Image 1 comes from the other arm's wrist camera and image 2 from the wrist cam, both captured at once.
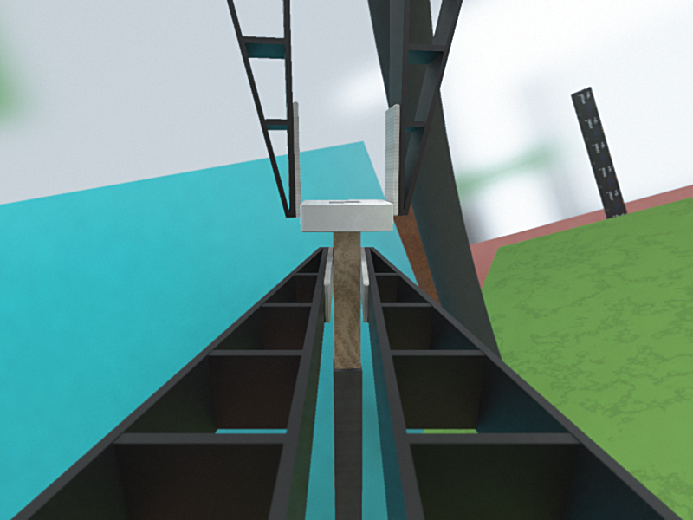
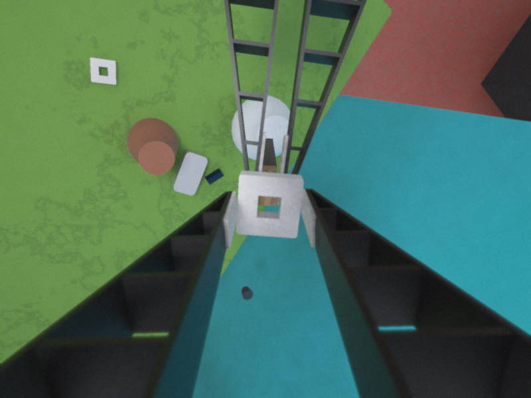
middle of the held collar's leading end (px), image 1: (345, 226)
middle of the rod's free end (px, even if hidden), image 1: (346, 228)
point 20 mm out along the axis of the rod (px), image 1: (345, 162)
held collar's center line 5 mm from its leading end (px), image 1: (345, 211)
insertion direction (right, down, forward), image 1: [0.01, 0.98, 0.19]
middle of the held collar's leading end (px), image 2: (268, 201)
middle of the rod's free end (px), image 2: (268, 196)
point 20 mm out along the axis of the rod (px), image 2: (269, 212)
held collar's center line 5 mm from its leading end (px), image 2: (268, 205)
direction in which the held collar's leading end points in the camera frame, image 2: [0.00, -0.32, 0.95]
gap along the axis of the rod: 0.2 mm
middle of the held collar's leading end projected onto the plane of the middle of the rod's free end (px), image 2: (268, 201)
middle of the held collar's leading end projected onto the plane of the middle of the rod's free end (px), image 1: (345, 227)
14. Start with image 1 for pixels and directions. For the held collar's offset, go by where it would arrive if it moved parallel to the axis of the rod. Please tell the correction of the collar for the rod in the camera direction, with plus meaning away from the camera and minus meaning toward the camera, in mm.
-2.2 mm
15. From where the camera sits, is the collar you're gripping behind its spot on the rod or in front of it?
Behind
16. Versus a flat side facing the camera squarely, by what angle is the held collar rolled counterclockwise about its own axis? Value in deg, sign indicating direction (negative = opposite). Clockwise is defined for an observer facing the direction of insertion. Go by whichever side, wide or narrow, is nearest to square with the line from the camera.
+2.3
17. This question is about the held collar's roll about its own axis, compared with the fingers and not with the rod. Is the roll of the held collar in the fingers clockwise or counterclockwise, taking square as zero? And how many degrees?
clockwise, 6.5°
